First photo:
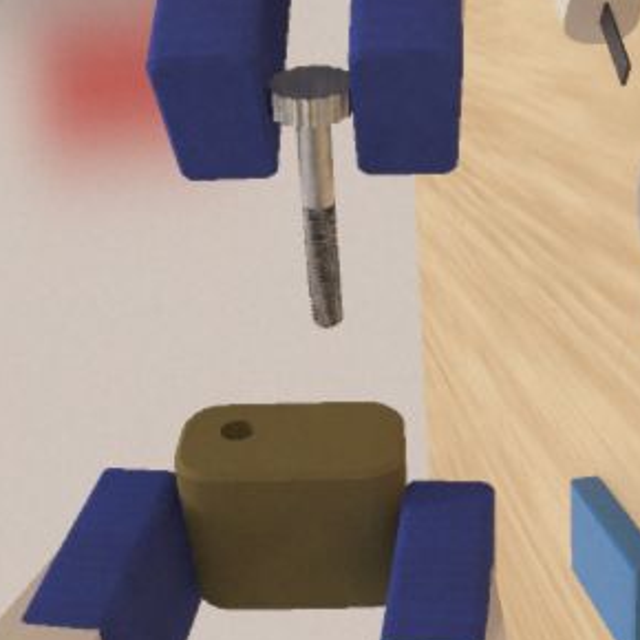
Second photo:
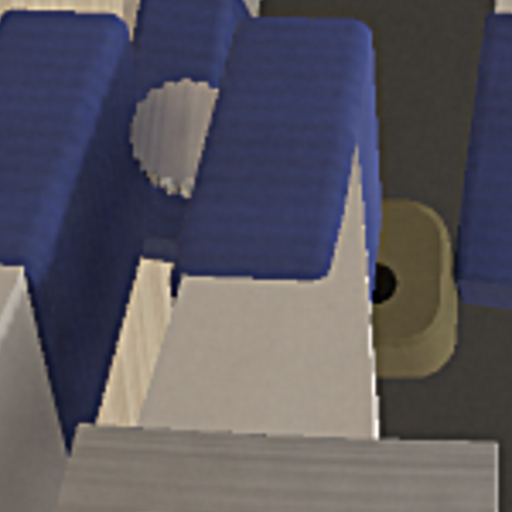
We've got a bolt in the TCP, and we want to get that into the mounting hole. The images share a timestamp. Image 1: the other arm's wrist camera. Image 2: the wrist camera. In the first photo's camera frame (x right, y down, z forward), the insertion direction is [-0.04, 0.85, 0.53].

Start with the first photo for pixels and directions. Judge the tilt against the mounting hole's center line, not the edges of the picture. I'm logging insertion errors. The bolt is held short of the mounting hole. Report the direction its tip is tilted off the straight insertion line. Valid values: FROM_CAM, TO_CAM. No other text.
FROM_CAM
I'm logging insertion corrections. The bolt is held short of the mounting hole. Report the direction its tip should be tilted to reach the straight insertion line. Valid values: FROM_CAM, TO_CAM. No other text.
TO_CAM
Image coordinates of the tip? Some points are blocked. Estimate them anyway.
x=327, y=319
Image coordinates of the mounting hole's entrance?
x=237, y=430
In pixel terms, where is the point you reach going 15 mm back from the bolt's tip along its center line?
x=316, y=177
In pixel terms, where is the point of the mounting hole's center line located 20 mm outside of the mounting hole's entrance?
x=214, y=244
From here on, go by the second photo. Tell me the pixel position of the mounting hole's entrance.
x=376, y=283
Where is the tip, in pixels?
x=237, y=256
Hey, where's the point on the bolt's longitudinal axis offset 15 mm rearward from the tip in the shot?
x=205, y=182
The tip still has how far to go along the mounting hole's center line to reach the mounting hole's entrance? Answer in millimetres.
11.7 mm
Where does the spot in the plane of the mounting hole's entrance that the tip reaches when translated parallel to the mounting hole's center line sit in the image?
x=259, y=287
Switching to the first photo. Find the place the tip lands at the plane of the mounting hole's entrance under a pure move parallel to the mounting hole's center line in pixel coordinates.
x=335, y=423
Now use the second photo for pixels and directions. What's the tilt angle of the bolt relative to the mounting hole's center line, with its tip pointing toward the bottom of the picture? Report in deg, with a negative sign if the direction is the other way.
7
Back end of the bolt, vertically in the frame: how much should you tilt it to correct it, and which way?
7°, down
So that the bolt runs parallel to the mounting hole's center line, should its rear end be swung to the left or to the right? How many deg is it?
0°
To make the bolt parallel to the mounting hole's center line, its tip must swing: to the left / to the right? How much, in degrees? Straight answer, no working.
0°
